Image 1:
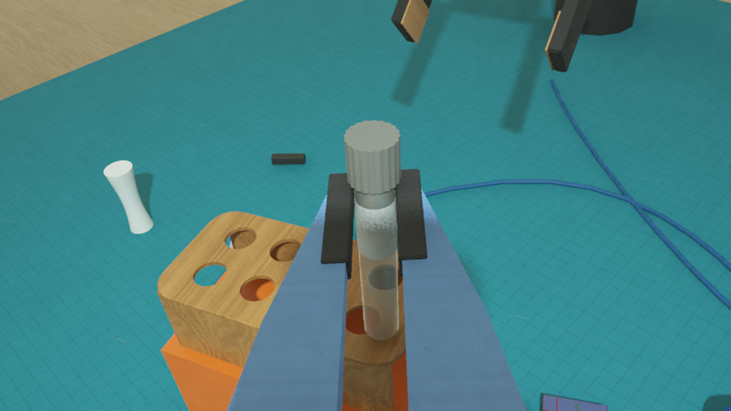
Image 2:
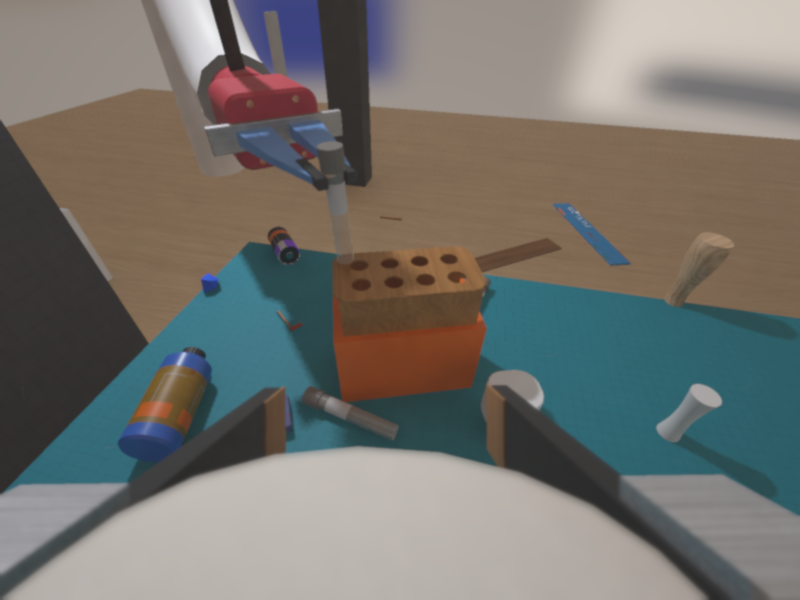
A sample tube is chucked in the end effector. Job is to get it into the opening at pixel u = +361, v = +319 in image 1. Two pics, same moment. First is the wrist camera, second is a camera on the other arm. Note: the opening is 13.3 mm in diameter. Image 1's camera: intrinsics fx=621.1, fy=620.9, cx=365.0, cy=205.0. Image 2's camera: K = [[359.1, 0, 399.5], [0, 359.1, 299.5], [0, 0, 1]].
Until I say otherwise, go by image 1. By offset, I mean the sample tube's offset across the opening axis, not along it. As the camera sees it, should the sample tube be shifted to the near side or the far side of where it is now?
the far side
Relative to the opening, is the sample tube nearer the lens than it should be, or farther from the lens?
Nearer
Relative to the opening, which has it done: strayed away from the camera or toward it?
toward
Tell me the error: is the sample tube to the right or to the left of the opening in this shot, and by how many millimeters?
To the right, 6.5 millimeters
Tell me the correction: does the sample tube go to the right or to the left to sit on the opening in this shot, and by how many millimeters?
To the left, 6.5 millimeters
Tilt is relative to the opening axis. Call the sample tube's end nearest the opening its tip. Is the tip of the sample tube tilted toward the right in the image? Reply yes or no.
no
